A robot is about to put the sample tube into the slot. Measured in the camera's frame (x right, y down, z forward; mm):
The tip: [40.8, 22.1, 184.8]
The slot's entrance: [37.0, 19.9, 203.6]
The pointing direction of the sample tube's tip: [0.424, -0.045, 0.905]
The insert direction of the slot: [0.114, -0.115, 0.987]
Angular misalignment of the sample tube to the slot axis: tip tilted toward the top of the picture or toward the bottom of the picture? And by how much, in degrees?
Down, 3°
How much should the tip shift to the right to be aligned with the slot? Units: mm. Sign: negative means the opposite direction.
-6
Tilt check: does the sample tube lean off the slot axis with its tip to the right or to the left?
Right
